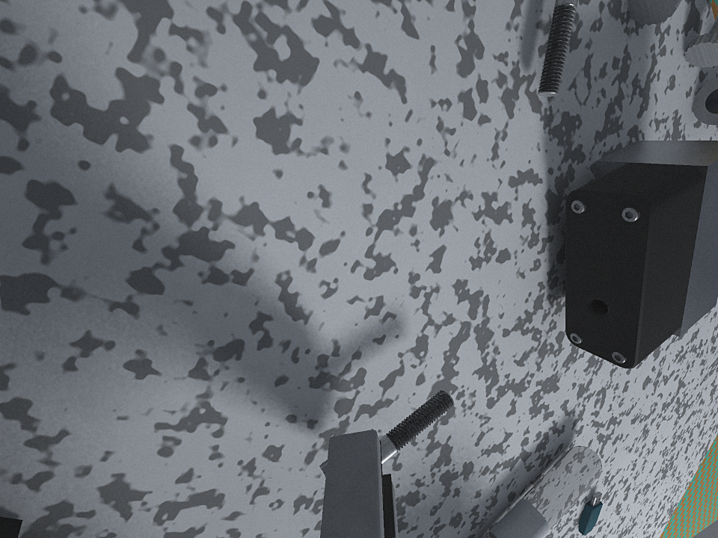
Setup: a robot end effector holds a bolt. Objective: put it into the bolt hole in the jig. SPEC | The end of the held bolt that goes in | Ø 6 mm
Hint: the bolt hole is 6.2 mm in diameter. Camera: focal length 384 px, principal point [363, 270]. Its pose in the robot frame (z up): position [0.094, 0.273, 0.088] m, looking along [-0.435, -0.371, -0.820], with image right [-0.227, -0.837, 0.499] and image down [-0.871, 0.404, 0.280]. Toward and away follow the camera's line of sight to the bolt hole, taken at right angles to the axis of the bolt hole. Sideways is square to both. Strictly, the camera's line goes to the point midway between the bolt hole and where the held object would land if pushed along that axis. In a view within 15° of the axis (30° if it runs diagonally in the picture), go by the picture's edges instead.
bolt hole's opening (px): [597, 308]
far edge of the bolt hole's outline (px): [592, 311]
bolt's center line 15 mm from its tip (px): [410, 427]
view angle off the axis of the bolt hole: 44 deg
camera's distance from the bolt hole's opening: 16.2 cm
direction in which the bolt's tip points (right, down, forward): [0.81, -0.47, 0.35]
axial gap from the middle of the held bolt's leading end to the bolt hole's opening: 66.2 mm
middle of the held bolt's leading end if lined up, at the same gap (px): [460, 407]
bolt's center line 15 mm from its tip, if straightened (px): [408, 424]
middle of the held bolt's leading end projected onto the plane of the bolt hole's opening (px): [582, 303]
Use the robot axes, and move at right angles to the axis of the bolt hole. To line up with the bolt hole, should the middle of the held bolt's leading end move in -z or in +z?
+z
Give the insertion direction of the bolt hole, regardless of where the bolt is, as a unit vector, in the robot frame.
[0.00, -1.00, 0.00]
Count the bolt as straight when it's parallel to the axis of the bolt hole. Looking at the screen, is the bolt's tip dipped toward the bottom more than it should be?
No
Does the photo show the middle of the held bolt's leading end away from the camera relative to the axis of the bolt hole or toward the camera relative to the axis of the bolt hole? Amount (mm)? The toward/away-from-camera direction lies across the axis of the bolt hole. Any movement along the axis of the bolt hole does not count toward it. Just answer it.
away, 3.5 mm
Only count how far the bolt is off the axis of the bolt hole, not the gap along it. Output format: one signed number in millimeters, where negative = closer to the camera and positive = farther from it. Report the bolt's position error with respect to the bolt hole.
3.5
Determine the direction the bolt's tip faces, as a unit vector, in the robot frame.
[0.08, -1.00, -0.02]
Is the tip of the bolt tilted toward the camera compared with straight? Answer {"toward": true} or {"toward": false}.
{"toward": true}
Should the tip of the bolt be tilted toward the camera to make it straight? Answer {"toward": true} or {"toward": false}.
{"toward": false}
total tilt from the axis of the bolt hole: 5 deg
